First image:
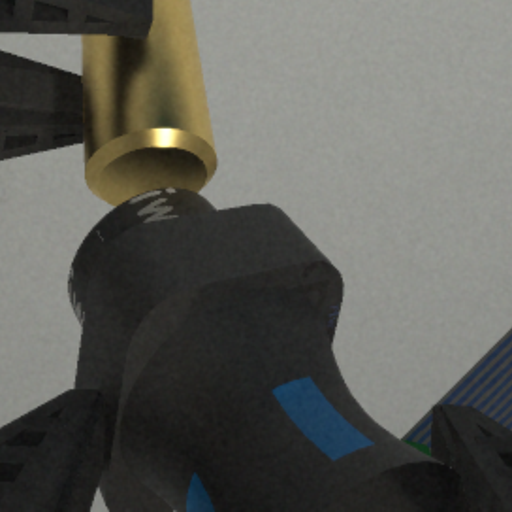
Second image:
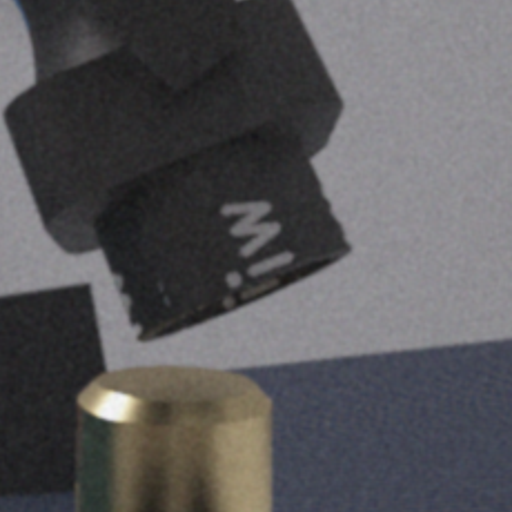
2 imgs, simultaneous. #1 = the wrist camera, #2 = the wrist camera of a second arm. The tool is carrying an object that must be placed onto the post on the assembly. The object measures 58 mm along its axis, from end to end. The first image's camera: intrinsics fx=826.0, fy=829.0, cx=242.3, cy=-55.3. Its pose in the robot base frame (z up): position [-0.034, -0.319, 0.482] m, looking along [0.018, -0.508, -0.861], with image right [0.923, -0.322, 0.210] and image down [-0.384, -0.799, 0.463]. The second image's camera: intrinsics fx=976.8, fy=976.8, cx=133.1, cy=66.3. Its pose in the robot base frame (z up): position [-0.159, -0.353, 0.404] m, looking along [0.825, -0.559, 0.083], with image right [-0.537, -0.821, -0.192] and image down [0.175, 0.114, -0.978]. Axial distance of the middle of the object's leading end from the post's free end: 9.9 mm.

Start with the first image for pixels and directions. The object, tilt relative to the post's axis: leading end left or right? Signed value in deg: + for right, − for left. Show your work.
Leading end at (148, 261)
30 mm back along its center line: (233, 396)
If it were straight, that would be at (165, 461)
The difference has a component of 73.7 px right
At about 7.34 px/mm, that's 73.7 / 7.34 = 10.0 mm
Its tail end leans asin(10.0 / 30) = 19° that way, so its leading end points left
=> -19

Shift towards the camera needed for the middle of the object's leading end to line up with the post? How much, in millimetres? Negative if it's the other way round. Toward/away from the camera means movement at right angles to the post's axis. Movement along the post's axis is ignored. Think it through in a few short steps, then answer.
The first image: leading end at (148, 261), post at (152, 180)
The second image: leading end at (245, 297), post at (174, 382)
Let g be the gap along the axis, d the offset away from the first image's camera, and s the offset to the right in the first image
s ≈ -2.0 mm
In the first image it looks 12.7 mm out along the axis: 0.83 g + 0.56 d = 12.7
In the second image it looks 8.3 mm across the axis (right is positive): 0.95 d - 0.3 s = 8.3
Solving: g = 9.8 mm, d = 8.1 mm
=> 8.1

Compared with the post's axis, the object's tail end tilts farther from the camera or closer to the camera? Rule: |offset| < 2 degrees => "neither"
Closer
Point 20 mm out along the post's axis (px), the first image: (163, 293)
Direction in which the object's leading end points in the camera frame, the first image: [-0.48, -0.30, 0.82]
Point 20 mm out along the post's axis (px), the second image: (176, 209)
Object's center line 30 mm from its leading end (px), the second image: (149, 76)
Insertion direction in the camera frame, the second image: [-0.02, 1.00, -0.09]
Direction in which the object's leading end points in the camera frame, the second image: [0.37, 0.87, -0.33]
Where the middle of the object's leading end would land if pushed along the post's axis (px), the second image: (245, 383)
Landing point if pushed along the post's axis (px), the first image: (143, 208)

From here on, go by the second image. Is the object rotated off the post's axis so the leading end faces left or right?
Right

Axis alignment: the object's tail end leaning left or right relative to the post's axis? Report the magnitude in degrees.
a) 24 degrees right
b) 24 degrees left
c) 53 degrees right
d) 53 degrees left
b
